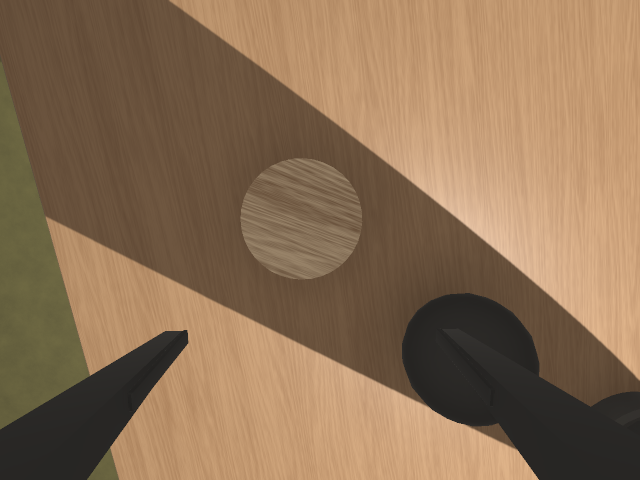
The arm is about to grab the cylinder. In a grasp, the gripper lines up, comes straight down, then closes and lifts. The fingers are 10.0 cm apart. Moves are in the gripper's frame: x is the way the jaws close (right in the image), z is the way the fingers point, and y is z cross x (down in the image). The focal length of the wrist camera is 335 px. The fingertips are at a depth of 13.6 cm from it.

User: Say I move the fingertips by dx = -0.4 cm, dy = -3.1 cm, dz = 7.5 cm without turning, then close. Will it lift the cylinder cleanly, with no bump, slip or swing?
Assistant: Yes

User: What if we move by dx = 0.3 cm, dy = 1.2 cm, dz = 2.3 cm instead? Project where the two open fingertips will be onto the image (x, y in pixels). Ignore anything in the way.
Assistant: [213, 339] and [422, 338]

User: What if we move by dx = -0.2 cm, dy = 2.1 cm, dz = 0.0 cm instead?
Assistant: [185, 385] and [427, 382]

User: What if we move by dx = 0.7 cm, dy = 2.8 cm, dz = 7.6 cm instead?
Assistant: [245, 325] and [401, 324]

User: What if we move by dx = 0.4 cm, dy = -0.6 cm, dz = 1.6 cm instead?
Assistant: [209, 308] and [432, 306]
